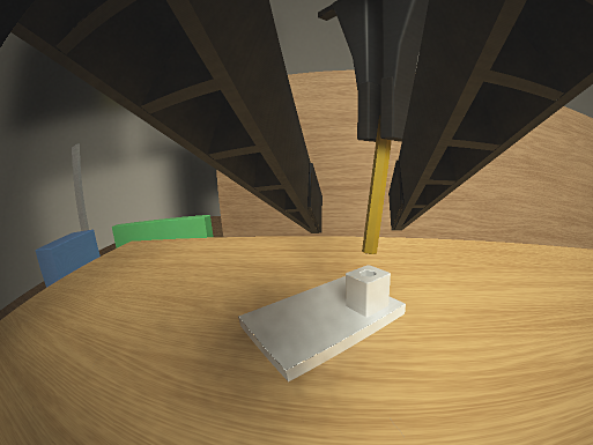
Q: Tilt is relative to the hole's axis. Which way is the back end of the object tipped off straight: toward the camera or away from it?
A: The back end is tipped away from the camera.

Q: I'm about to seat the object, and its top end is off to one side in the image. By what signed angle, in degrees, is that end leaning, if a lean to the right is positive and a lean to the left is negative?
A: 6°

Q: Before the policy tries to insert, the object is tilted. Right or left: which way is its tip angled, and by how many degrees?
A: Left, 6 degrees
